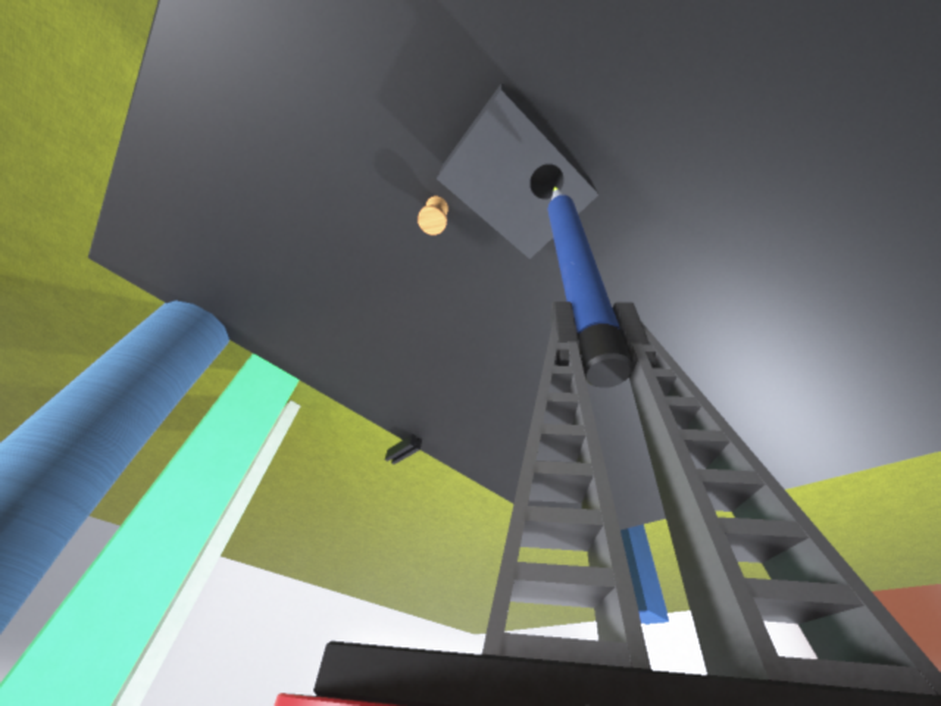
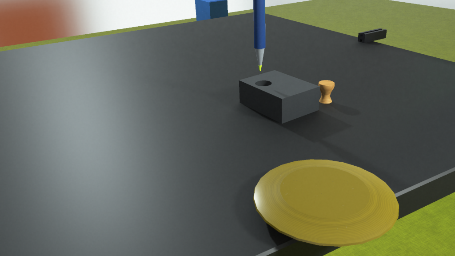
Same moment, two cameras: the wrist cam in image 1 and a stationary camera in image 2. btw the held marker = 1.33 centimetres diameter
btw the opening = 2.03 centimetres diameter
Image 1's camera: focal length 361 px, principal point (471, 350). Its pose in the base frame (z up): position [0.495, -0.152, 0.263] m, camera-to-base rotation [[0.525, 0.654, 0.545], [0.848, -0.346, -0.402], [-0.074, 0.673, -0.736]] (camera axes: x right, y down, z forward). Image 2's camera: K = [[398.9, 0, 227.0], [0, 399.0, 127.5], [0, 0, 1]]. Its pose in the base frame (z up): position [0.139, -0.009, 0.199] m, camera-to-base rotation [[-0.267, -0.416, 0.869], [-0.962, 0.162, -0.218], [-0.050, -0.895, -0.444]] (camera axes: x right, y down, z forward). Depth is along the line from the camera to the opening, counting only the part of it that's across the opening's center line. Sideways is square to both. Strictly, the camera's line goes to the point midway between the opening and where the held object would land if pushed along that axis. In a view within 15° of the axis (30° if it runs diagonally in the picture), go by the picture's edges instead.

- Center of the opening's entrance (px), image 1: (546, 182)
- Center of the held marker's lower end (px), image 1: (555, 188)
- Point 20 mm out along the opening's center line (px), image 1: (549, 193)
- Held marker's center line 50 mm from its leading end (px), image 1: (566, 225)
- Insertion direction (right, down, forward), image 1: [0.07, -0.67, 0.74]
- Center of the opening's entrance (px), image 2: (263, 83)
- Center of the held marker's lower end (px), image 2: (260, 70)
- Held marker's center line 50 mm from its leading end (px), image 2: (259, 28)
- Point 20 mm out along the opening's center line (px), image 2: (263, 67)
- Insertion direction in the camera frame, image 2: [0.05, 0.89, 0.44]
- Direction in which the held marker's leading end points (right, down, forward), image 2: [0.05, 0.89, 0.44]
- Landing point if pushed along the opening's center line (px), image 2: (260, 83)
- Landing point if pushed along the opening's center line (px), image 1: (553, 179)
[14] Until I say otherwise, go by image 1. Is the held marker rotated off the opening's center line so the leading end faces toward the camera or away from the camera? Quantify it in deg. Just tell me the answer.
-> 0 degrees
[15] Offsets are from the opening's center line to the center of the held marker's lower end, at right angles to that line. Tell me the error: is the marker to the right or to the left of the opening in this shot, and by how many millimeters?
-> To the right, 4 millimeters
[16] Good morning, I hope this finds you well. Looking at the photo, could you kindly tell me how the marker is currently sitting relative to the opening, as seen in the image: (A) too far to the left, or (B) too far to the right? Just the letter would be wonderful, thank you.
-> B
